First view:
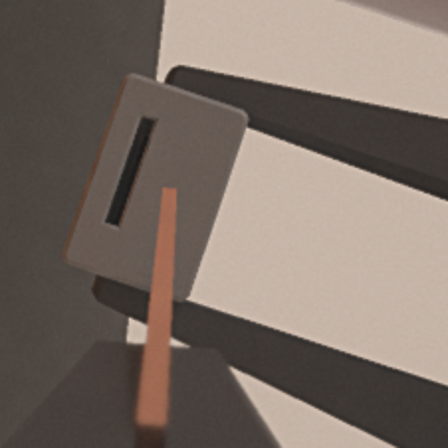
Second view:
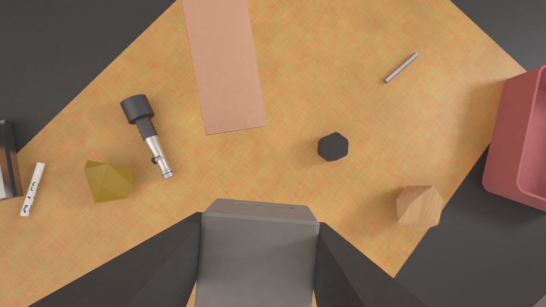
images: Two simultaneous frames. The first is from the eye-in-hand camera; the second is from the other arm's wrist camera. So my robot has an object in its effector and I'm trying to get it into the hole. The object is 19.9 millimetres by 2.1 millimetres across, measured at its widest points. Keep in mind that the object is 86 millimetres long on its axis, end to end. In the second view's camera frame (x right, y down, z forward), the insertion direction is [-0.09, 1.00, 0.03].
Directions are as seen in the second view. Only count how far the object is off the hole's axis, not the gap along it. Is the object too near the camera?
Yes
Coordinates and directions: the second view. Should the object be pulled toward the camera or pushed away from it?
pushed
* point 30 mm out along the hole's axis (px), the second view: (272, 123)
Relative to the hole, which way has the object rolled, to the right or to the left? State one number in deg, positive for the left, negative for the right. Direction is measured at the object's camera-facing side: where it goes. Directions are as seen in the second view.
-14
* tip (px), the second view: (236, 130)
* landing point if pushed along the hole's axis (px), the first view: (164, 250)
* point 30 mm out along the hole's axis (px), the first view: (123, 157)
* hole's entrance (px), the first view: (129, 171)
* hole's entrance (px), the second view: (265, 205)
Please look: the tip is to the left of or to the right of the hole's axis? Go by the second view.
left
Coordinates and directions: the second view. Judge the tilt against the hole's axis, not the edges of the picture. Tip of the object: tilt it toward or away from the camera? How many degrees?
Toward, 3°
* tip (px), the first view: (165, 250)
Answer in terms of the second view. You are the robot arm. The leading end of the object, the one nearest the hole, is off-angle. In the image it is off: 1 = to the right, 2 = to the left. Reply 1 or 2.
1
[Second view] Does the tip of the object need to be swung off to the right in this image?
No.
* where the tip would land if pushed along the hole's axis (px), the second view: (230, 209)
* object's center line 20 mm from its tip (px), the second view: (226, 68)
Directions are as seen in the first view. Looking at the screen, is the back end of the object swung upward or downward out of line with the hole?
downward
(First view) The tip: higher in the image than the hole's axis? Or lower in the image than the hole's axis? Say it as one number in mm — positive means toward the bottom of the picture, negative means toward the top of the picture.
14
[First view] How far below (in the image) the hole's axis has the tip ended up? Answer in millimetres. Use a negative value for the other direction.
14
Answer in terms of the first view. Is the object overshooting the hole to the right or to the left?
right
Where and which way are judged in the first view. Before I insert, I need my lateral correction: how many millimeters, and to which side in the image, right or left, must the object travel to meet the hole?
6 mm, left
